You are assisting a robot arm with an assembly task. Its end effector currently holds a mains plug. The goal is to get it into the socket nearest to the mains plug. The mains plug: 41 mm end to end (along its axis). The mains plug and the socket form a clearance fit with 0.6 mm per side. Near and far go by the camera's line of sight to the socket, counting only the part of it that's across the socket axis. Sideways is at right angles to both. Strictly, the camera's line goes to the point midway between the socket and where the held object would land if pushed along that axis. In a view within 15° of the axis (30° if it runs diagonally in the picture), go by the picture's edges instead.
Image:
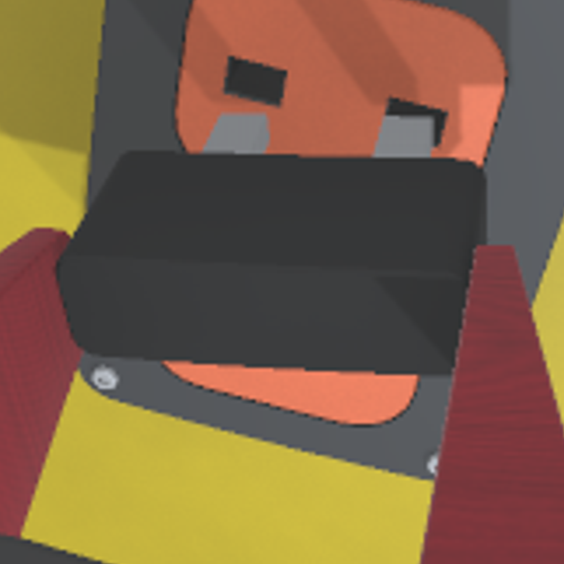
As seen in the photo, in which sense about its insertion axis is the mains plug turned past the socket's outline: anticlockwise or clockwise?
anticlockwise
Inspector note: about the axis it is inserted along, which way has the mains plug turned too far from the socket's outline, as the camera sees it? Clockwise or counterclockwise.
counterclockwise
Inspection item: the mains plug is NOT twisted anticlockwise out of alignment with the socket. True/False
False
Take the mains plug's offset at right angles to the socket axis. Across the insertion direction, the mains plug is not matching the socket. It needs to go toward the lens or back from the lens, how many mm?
Toward the lens, 2.2 mm.
